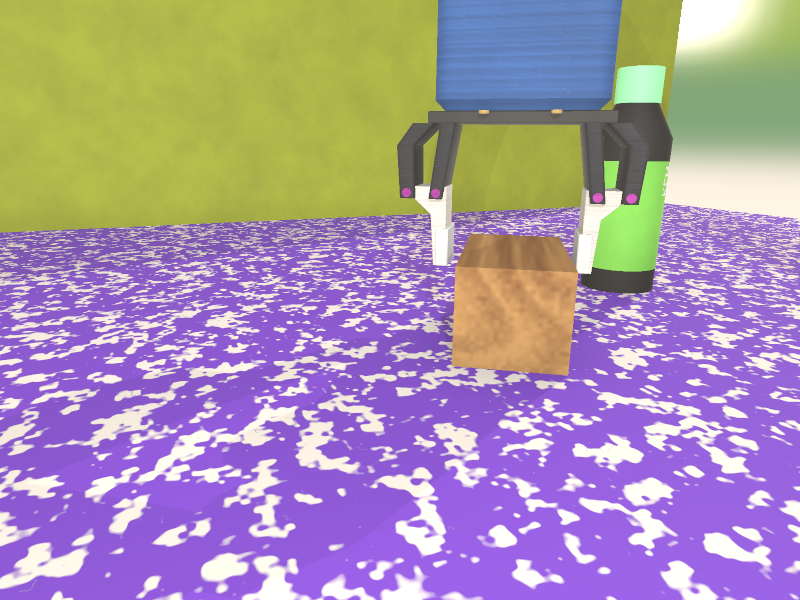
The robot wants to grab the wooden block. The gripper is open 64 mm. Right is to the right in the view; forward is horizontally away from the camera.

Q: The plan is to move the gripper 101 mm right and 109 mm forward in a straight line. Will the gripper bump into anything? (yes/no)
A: yes
